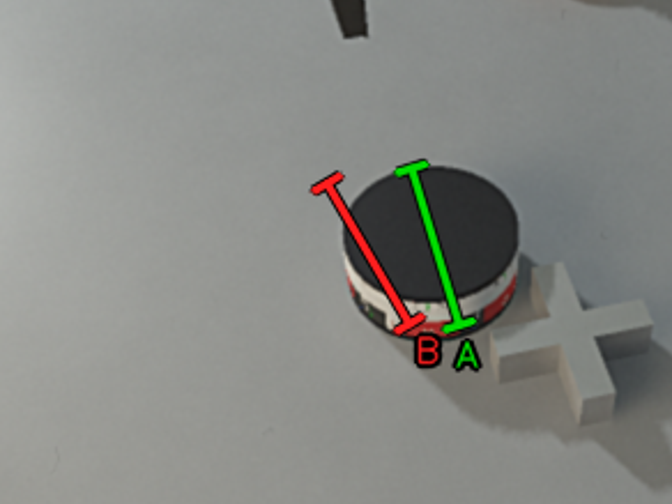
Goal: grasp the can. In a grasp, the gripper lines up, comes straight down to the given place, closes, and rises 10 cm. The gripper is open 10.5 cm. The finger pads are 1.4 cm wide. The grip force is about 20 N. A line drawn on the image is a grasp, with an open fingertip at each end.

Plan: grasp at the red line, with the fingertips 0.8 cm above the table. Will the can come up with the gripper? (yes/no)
no
